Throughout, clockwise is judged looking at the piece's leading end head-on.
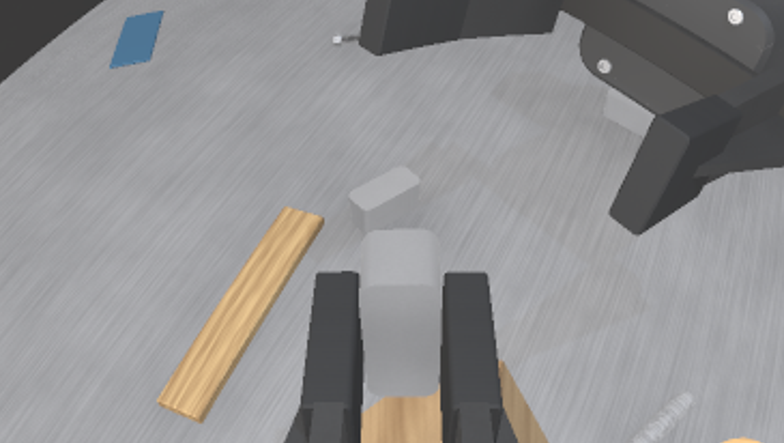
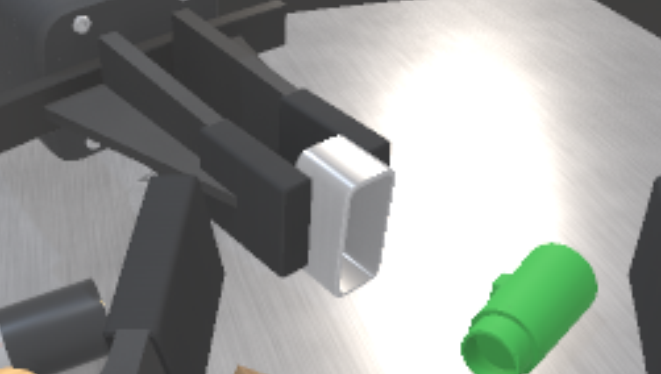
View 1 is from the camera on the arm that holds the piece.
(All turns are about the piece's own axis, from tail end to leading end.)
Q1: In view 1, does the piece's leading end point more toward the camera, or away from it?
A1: Away
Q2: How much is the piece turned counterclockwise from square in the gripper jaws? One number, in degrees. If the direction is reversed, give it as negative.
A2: -1
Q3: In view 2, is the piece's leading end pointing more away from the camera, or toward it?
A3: Toward
